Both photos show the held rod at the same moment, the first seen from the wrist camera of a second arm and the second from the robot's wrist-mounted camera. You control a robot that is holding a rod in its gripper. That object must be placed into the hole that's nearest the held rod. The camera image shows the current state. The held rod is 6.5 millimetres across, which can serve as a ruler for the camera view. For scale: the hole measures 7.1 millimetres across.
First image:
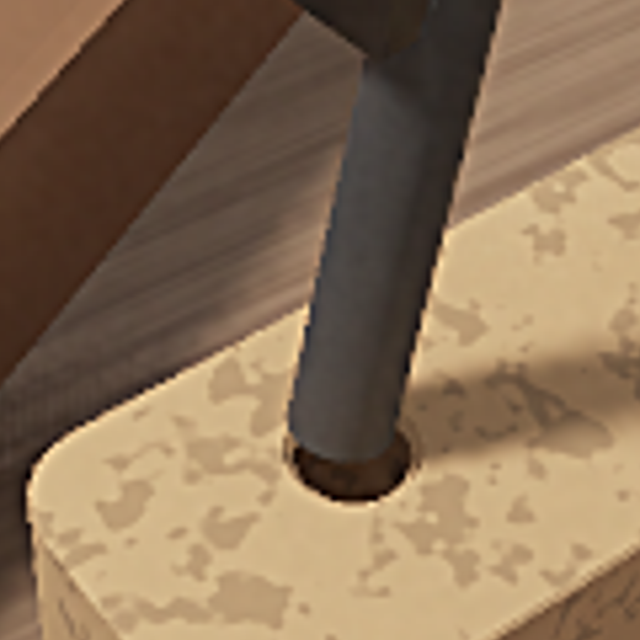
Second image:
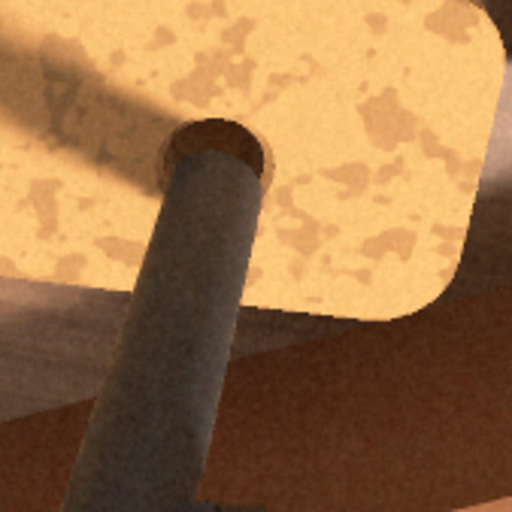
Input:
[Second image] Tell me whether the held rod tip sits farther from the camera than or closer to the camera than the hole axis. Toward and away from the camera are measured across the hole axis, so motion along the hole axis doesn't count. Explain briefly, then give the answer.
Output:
The second image: tip at (216,189), hole at (214,167)
The first image: tip at (338,429), hole at (353,449)
Let g be the gap along the axis, d the offset away from the second image's camera, and s the offset to the right in the second image
s ≈ -0.1 mm
In the second image it looks 1.4 mm out along the axis: 0.53 g + 0.85 d = 1.4
In the first image it looks -0.9 mm across the axis (right is positive): -0.82 d - 0.57 s = -0.9
Solving: g = 0.8 mm, d = 1.2 mm
So: farther
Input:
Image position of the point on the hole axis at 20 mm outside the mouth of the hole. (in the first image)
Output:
(361,214)
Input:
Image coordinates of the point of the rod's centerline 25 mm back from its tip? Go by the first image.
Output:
(420,80)
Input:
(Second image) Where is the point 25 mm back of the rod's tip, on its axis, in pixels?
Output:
(145,447)
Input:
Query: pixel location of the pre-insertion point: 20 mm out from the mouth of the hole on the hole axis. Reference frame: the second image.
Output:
(246,359)
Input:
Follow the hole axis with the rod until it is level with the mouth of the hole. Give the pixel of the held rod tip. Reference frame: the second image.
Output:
(215,182)
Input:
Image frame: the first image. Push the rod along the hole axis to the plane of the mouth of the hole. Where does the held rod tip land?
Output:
(338,438)
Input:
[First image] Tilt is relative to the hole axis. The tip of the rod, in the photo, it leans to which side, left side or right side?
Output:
left
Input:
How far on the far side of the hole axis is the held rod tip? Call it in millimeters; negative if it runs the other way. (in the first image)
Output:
+0.8
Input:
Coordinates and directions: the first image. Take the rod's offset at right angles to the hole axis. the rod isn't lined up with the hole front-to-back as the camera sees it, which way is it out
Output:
back, away from the camera
